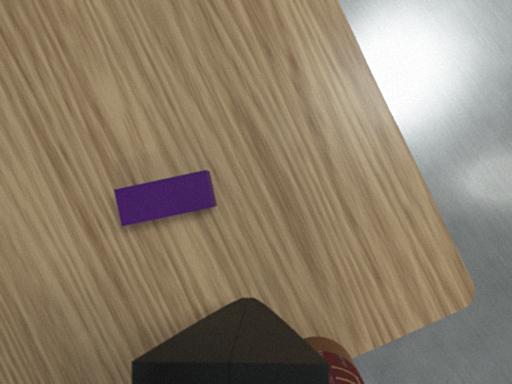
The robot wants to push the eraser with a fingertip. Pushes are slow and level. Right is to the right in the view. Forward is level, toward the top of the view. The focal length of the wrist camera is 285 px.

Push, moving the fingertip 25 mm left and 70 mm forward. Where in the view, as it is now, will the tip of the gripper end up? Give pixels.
[202, 185]

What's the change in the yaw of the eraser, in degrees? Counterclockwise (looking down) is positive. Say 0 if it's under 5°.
35

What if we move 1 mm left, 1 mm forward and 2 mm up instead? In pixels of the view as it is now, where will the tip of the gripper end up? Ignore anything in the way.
[246, 311]

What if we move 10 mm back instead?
[248, 329]
